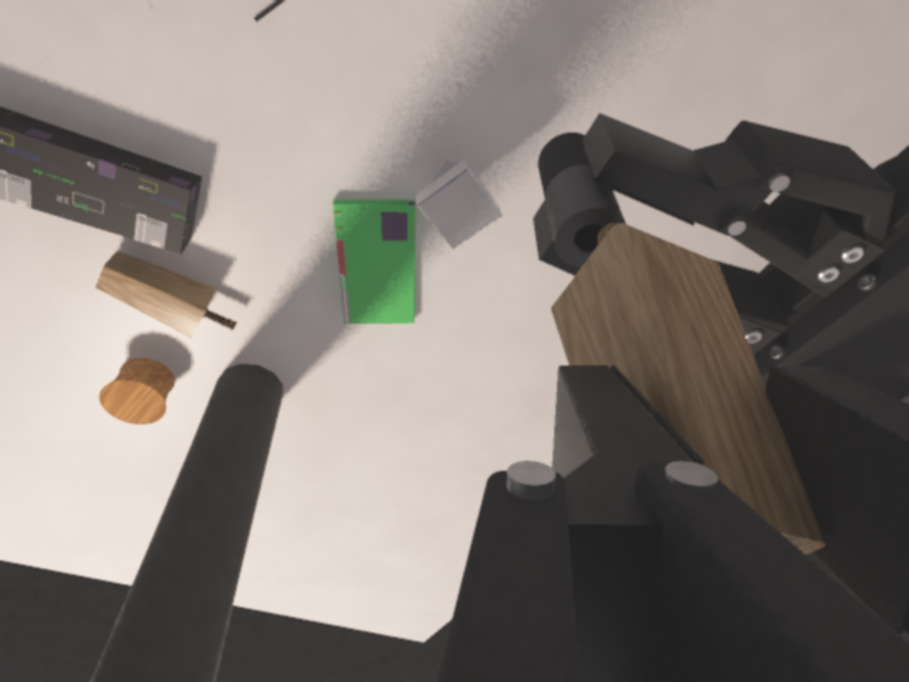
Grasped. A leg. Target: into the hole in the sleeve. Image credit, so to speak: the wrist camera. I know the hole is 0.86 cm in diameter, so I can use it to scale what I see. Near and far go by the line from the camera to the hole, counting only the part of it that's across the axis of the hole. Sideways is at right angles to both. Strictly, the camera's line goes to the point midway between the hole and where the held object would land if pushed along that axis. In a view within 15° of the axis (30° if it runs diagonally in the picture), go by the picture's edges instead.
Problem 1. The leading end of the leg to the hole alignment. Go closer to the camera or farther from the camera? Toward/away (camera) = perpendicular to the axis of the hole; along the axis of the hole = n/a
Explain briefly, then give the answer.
Tip at (612, 235), hole at (591, 239)
Gap along the axis ≈ 2.8 mm
Pushed straight in, it lands at (610, 229)
Its miss has a component of 2.9 px closer to the camera
Scale that way ≈ 2.99 px/mm
Offset = 2.9 / 2.99 = 1.0 mm
Answer: farther
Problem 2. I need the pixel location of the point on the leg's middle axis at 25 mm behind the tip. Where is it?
(635, 299)
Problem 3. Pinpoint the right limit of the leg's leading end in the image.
(627, 229)
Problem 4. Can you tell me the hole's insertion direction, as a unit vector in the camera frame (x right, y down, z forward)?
[0.00, -0.72, 0.69]
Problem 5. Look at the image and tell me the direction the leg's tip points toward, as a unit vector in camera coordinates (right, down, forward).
[0.00, -0.72, 0.69]
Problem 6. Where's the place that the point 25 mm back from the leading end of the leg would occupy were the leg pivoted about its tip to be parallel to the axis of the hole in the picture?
(635, 299)
